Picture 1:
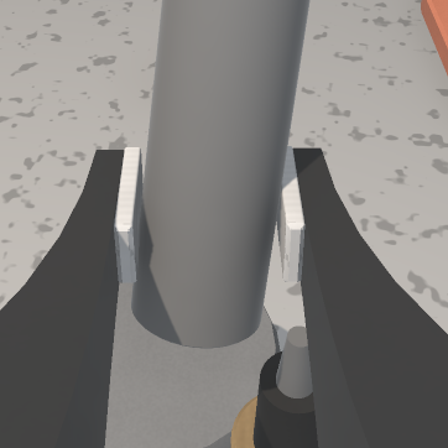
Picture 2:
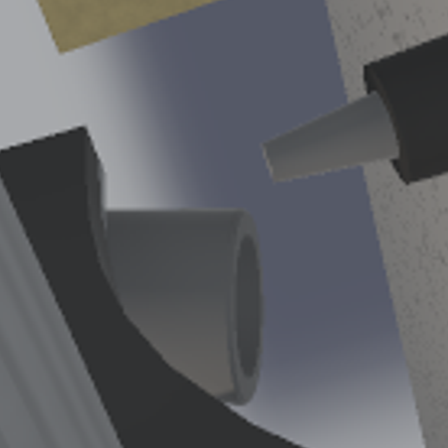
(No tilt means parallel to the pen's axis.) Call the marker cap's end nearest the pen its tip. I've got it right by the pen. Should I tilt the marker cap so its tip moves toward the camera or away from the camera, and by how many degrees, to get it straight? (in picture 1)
Tip away from the camera, 20°

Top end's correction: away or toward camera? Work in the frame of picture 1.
toward

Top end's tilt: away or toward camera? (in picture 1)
away

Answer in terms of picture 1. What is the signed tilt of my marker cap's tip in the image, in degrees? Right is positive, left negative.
-6°

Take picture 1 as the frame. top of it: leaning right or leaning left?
right

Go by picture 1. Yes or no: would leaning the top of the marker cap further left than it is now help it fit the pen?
yes

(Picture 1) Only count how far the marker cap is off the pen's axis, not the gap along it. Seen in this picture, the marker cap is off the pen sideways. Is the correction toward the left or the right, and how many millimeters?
Toward the right, 12 mm

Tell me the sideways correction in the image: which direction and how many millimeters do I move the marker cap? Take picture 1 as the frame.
Right, 12 mm

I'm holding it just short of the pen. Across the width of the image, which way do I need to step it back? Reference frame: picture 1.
To the right.
